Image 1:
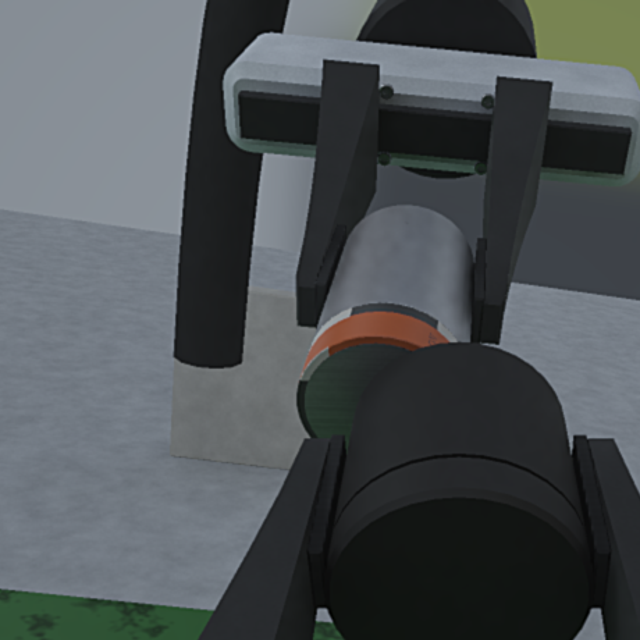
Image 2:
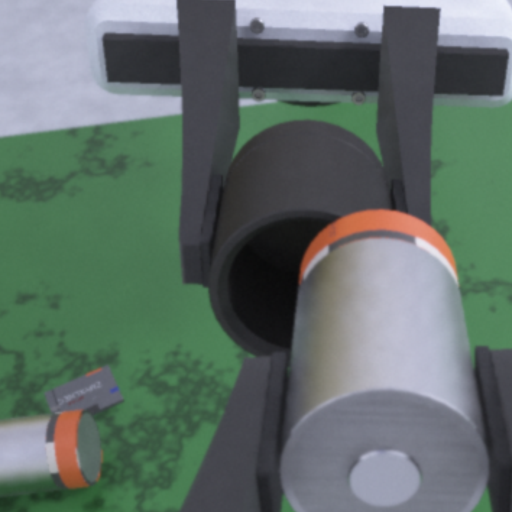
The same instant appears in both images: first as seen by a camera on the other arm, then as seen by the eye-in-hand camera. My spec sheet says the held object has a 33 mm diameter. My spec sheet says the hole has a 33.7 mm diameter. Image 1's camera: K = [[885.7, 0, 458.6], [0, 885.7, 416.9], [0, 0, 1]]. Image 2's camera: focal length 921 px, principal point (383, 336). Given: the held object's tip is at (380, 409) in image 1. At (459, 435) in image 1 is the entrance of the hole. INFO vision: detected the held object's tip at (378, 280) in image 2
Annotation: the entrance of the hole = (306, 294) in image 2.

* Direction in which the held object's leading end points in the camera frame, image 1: [-0.04, 0.59, -0.81]
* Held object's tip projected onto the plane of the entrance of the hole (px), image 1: (380, 413)
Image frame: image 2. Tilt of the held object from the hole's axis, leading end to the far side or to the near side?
Far side
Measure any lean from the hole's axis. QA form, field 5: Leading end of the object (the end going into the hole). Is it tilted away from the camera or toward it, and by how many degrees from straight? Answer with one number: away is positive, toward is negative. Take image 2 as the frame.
3.4°
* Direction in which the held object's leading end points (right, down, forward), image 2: [-0.02, -0.55, 0.84]
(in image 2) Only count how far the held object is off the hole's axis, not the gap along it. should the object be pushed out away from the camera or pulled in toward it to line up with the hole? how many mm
pushed out away from the camera, 3.9 mm
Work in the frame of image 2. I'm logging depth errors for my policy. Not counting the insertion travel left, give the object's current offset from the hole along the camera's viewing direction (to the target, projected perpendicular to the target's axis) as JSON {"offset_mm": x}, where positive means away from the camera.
{"offset_mm": -3.9}
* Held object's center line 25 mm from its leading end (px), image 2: (380, 346)
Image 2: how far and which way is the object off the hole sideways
15.5 mm right
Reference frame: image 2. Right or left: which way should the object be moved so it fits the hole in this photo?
left
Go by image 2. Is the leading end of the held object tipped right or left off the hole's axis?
Right
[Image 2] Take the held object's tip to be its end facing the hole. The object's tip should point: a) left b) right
a
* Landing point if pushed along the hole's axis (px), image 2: (378, 276)
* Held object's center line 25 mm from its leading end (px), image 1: (393, 342)
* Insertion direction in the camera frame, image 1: [0.00, 0.54, -0.84]
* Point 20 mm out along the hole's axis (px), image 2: (305, 350)
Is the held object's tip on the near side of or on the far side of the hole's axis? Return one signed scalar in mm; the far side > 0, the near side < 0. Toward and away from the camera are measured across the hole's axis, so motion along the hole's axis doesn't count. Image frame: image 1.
-3.7
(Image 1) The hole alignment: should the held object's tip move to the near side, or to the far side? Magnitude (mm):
Far side, 3.7 mm
